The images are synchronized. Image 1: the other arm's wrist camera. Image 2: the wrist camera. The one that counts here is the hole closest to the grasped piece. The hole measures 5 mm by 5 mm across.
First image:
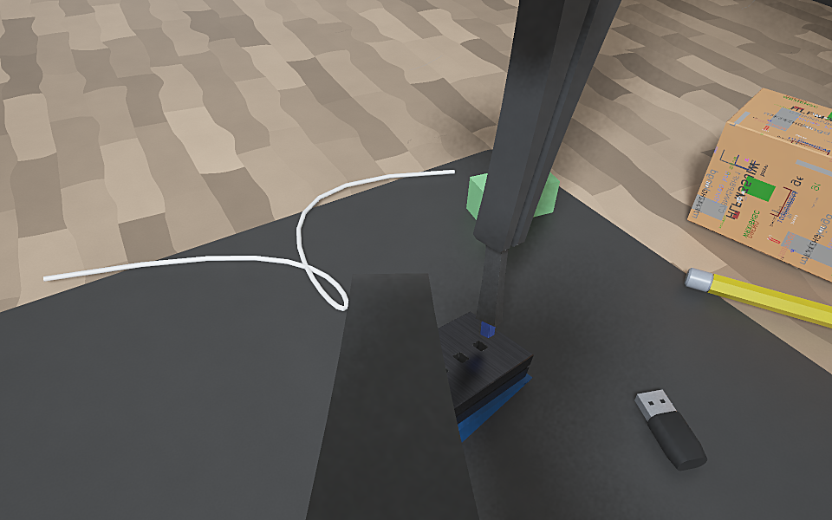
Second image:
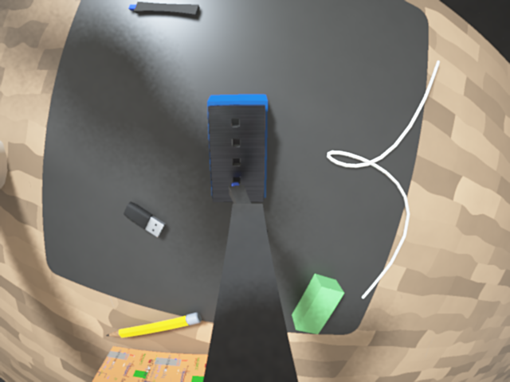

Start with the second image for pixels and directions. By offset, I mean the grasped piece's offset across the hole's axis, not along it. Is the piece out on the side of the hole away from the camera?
Yes
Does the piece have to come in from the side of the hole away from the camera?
Yes
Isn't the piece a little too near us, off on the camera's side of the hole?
No
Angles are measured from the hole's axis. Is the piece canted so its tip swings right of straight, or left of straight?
Left
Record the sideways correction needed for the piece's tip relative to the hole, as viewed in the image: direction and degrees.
Right, 11°
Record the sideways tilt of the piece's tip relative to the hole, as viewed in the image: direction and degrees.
Left, 11°
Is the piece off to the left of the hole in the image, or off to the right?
It's off to the left.
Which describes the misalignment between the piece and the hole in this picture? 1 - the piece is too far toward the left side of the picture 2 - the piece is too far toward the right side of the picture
1
